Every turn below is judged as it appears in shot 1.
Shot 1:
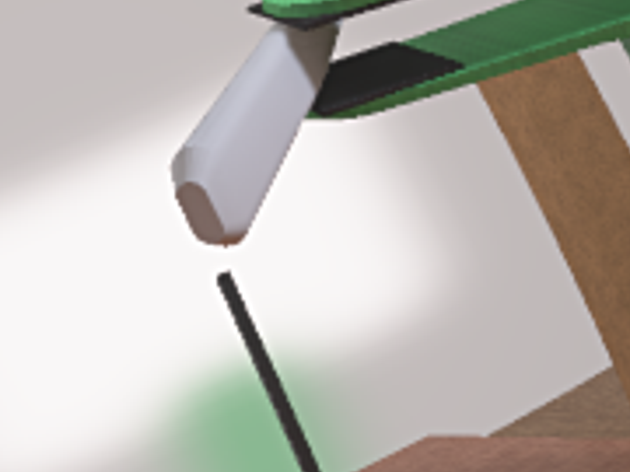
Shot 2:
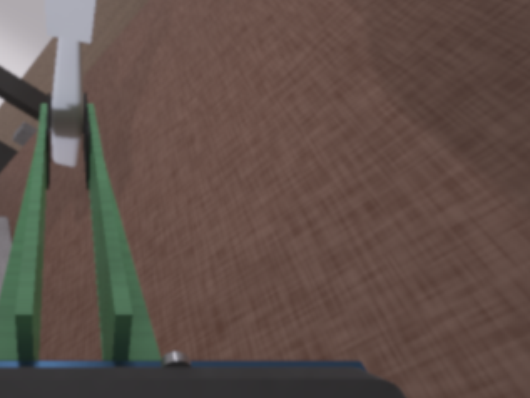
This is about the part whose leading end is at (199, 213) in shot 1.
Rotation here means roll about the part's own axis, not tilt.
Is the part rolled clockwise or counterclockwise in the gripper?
counterclockwise

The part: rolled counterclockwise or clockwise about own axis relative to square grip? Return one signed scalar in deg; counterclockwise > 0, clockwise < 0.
13
